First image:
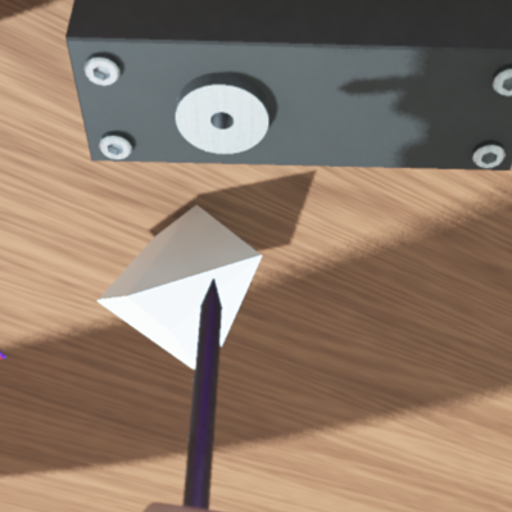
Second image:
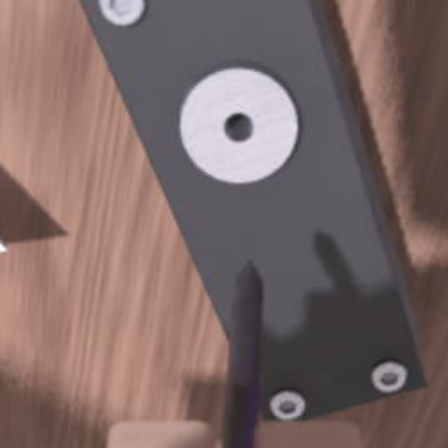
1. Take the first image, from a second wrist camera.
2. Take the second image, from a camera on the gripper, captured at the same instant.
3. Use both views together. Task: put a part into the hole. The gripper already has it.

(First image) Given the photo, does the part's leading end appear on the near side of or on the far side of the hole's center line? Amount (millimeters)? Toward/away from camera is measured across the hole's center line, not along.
1.6 mm to the near side

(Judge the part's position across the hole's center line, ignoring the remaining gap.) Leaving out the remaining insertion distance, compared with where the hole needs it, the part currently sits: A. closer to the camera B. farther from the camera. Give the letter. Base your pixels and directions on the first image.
A
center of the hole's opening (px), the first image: [222, 120]
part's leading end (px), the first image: [213, 278]
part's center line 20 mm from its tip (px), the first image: [204, 396]
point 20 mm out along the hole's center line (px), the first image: [216, 206]
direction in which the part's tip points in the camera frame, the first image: [0.01, -0.82, 0.58]
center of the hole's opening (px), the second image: [238, 127]
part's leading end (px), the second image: [249, 261]
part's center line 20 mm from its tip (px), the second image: [244, 361]
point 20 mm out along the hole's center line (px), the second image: [237, 196]
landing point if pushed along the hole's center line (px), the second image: [250, 127]
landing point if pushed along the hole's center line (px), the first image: [224, 114]
